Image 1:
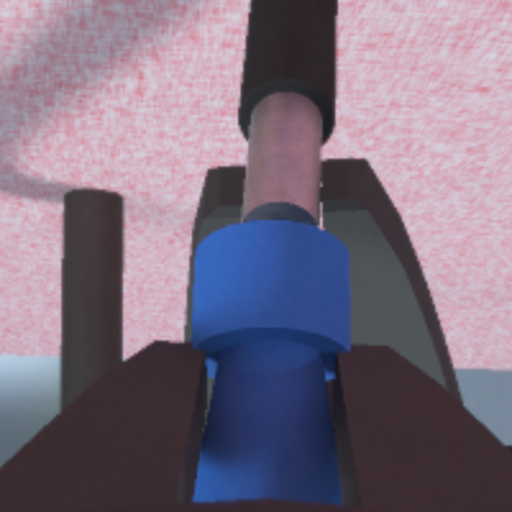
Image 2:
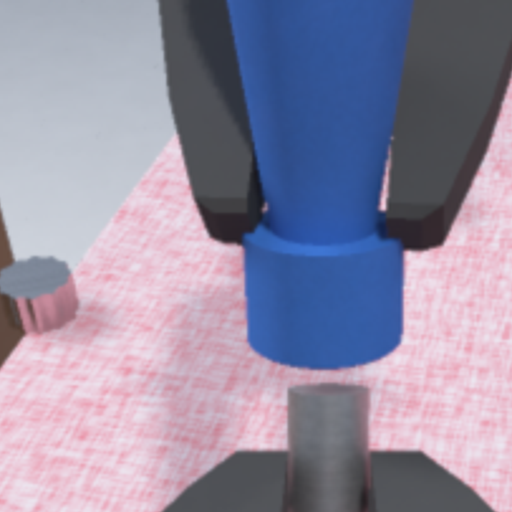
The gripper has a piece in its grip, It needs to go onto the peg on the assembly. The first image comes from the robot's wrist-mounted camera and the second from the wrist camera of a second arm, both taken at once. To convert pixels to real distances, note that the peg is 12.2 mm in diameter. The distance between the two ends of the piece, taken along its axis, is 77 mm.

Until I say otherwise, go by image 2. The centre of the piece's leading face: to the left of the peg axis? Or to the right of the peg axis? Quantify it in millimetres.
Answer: Left, 0.6 mm

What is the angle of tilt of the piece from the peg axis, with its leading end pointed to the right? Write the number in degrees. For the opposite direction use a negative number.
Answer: 1

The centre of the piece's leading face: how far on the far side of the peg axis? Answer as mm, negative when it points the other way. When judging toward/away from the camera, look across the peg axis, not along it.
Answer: 1.8

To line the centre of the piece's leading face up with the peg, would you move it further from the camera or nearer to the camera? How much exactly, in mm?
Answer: Nearer, 1.8 mm

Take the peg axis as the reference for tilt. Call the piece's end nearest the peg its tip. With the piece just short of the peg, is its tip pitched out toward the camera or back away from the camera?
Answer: Back away from the camera

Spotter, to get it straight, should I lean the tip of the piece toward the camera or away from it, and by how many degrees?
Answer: Toward the camera, 18°
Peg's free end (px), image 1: (279, 231)
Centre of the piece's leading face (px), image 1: (272, 257)
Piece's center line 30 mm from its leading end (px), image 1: (268, 449)
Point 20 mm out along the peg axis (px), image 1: (273, 327)
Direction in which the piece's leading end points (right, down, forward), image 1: [0.02, -0.93, 0.37]
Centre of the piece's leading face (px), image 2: (325, 336)
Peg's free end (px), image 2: (328, 388)
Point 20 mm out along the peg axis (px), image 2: (328, 249)
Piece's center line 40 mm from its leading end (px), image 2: (321, 49)
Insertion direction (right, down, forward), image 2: [0.00, 0.98, 0.21]
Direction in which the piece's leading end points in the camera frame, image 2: [0.01, 0.86, 0.51]
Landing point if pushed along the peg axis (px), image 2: (325, 387)
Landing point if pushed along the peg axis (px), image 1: (274, 223)

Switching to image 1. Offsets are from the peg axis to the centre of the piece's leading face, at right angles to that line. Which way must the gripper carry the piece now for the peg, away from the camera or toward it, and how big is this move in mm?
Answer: Away from the camera, 1.7 mm.

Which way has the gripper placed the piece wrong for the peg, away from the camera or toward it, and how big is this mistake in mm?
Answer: Toward the camera, 1.7 mm.
